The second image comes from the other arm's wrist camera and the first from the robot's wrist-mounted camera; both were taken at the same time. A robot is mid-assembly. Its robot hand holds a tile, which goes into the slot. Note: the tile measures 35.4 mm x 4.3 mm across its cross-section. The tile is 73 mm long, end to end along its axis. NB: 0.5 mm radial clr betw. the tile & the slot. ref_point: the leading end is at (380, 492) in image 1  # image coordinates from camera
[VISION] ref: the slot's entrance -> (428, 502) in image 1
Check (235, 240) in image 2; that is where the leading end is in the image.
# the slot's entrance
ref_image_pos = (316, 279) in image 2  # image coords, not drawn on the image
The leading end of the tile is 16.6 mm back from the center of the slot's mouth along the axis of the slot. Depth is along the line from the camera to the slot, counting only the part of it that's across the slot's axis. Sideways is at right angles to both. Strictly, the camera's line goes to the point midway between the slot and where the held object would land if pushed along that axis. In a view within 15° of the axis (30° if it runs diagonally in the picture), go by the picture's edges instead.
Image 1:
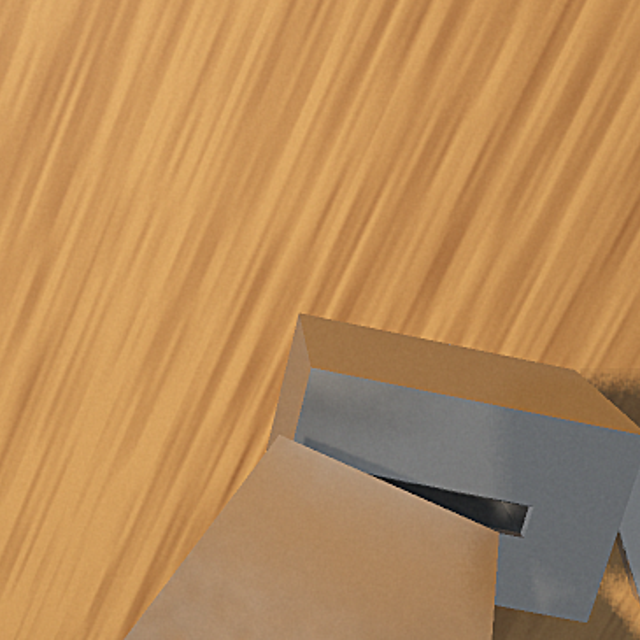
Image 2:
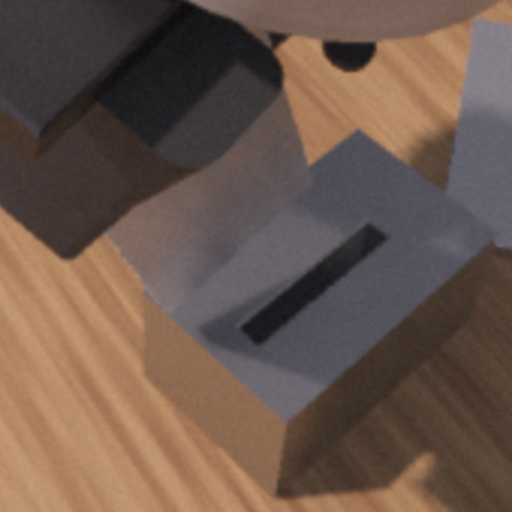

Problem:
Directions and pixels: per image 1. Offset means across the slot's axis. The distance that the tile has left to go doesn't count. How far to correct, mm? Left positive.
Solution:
-6.8 mm
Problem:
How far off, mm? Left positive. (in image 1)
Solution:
6.8 mm
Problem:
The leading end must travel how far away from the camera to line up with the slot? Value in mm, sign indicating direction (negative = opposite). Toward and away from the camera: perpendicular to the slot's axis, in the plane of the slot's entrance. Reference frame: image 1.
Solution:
15.2
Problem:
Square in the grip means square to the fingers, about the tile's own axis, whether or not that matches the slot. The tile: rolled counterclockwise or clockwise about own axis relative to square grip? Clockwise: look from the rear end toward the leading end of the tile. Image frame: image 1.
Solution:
clockwise
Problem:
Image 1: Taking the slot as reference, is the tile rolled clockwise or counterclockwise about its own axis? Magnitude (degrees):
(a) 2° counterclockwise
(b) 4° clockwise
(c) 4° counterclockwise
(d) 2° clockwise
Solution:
b
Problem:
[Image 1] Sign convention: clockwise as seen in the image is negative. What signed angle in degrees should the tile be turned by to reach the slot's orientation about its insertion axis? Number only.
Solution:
4
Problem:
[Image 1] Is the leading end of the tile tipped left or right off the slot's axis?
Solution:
right
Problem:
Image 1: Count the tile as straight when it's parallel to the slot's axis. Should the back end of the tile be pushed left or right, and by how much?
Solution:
Right, 18°
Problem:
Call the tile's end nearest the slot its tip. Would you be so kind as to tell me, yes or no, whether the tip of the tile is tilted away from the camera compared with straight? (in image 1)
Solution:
Yes
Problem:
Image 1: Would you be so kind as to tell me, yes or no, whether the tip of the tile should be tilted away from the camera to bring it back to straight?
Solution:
No
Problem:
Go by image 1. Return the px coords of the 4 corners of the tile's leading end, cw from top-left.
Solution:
(279, 434), (499, 532), (489, 556), (272, 457)
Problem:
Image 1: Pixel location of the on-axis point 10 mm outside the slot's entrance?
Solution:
(442, 535)
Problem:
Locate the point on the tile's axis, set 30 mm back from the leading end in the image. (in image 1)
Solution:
(334, 614)
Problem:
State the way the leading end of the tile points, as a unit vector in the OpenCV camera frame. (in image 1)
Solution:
[0.34, -0.14, 0.93]
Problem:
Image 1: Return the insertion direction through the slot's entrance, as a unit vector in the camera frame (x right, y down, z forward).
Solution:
[0.00, -0.18, 0.98]
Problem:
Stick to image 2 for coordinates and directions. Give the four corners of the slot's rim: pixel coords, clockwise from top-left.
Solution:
(238, 326), (368, 220), (388, 236), (259, 343)
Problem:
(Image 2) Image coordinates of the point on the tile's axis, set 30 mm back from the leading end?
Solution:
(201, 175)
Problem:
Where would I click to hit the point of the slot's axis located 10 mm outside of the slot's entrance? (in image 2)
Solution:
(321, 248)
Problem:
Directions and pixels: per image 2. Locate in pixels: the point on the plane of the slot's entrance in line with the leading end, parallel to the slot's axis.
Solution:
(231, 292)
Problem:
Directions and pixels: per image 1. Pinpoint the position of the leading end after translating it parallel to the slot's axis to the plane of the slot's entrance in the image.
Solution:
(364, 441)
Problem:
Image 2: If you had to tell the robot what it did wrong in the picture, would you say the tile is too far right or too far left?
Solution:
I'd say it's too far left.
